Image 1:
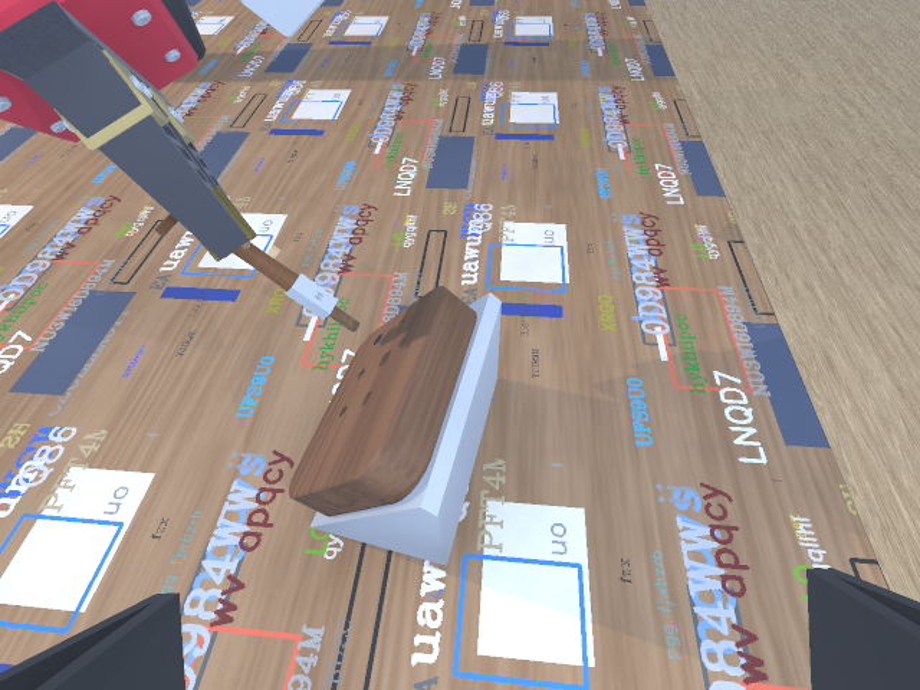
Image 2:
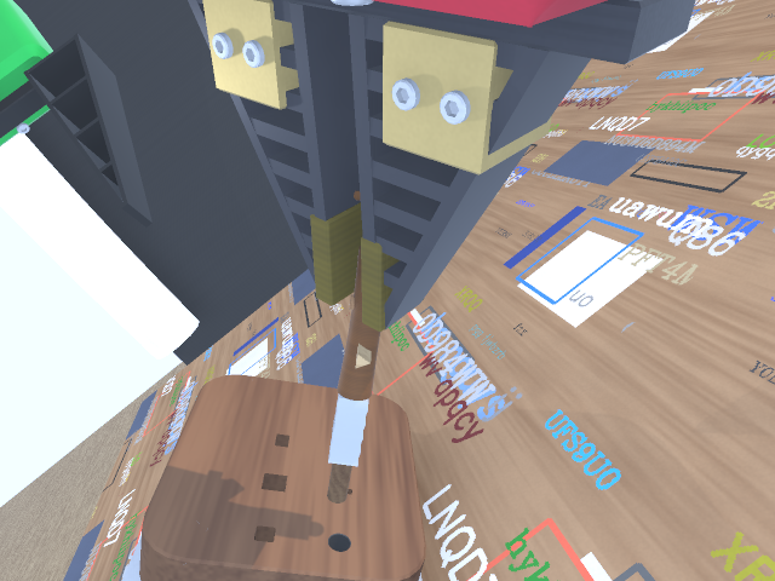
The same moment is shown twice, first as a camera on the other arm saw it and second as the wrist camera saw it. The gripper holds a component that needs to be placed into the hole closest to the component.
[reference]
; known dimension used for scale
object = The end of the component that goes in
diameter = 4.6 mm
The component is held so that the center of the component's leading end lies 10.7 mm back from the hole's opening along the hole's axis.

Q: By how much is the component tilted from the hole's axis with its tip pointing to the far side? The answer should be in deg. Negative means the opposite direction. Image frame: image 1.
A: 2
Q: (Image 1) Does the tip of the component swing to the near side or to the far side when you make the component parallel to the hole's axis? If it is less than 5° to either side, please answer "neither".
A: neither
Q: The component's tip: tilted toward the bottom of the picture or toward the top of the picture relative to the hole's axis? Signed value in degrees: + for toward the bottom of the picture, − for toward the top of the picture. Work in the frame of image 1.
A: 0
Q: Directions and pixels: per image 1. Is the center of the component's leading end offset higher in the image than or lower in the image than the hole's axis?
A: lower
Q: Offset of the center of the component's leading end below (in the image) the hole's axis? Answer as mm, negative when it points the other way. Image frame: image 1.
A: 1.1
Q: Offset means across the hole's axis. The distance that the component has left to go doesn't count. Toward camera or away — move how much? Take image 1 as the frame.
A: 3.8 mm away from the camera.
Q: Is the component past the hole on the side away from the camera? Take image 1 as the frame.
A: No
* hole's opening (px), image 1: [377, 339]
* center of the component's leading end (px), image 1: [356, 327]
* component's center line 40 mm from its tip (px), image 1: [266, 264]
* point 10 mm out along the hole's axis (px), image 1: [357, 325]
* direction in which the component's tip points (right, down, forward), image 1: [0.72, 0.55, 0.42]
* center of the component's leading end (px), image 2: [336, 496]
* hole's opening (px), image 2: [339, 542]
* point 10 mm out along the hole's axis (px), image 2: [346, 510]
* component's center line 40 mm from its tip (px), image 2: [362, 346]
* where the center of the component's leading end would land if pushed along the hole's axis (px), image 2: [329, 531]
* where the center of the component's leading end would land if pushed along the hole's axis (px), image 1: [378, 342]
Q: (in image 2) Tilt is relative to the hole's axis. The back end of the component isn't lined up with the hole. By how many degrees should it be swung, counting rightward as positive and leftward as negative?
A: +2°
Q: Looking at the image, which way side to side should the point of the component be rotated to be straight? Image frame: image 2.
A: Left
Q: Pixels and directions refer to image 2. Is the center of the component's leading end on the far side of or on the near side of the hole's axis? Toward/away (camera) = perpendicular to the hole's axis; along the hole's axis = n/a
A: far side
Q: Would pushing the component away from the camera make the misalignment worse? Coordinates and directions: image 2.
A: Yes
